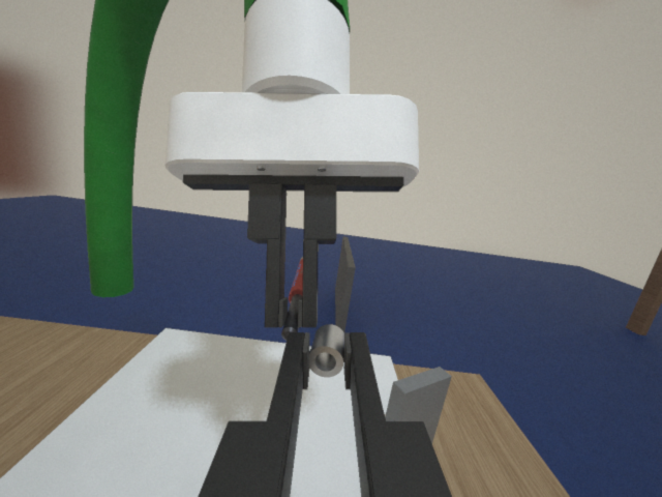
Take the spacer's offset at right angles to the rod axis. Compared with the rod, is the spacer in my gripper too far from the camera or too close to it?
It's too close to the camera.

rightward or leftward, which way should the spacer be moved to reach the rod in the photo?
leftward

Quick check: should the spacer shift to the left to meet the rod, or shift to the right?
It should shift to the left.

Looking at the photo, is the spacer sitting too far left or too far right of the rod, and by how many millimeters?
Too far right, 21.9 mm

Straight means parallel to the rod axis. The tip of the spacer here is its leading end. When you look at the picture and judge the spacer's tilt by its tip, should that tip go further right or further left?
The tip should go further left.

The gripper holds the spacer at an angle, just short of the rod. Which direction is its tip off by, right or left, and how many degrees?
Right, 7 degrees
